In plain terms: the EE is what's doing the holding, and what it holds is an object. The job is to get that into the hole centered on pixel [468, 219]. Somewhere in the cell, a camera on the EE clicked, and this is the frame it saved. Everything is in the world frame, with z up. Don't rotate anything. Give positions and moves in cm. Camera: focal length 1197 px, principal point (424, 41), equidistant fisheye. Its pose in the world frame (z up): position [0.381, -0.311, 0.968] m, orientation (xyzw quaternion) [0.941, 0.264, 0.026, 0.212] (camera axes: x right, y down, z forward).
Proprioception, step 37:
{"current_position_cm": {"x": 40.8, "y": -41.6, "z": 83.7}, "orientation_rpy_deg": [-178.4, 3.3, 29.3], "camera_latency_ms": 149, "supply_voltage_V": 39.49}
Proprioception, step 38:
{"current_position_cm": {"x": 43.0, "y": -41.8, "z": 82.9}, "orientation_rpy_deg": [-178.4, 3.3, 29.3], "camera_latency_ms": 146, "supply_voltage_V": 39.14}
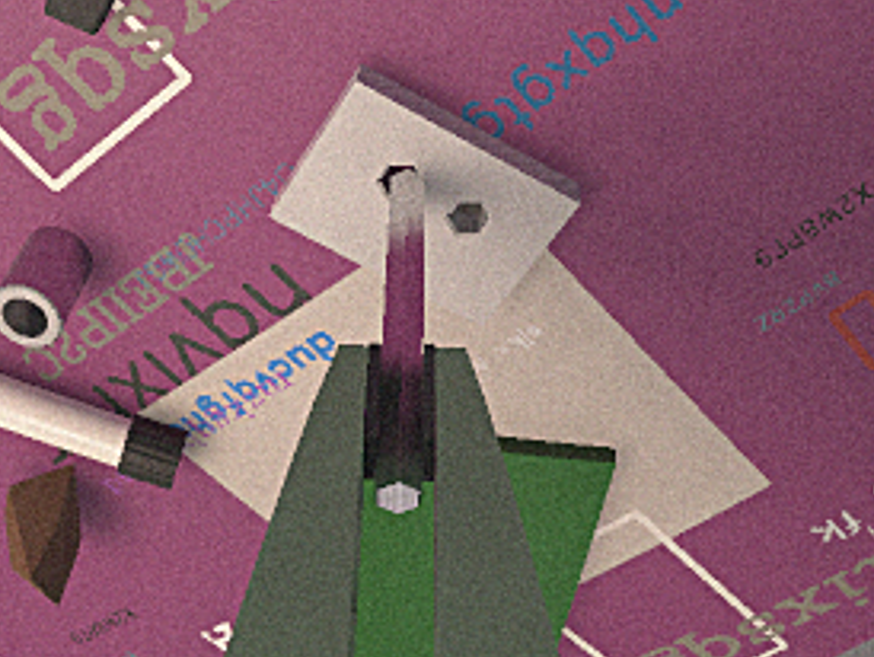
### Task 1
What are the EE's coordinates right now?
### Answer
{"x": 43.0, "y": -41.8, "z": 82.9}

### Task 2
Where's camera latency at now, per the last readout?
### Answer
146 ms

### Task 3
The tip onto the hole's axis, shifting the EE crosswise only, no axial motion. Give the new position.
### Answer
{"x": 44.4, "y": -41.9, "z": 82.9}

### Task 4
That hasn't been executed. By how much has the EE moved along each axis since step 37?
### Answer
{"x": 2.2, "y": -0.2, "z": -0.8}
